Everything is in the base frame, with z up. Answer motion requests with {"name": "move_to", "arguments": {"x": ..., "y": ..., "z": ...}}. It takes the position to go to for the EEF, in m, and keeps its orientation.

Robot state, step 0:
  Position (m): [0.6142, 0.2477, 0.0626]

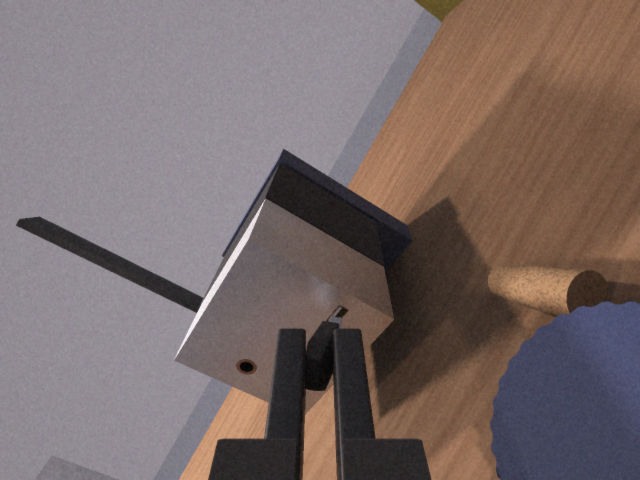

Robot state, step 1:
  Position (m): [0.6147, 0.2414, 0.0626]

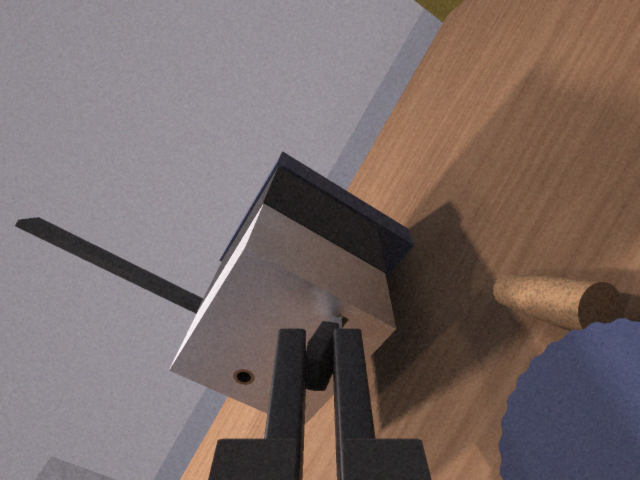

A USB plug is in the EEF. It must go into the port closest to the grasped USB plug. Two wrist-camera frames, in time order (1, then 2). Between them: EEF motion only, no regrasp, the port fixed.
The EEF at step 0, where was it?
[0.6142, 0.2477, 0.0626]
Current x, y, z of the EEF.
[0.6147, 0.2414, 0.0626]
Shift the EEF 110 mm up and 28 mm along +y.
{"name": "move_to", "arguments": {"x": 0.6147, "y": 0.2694, "z": 0.1726}}
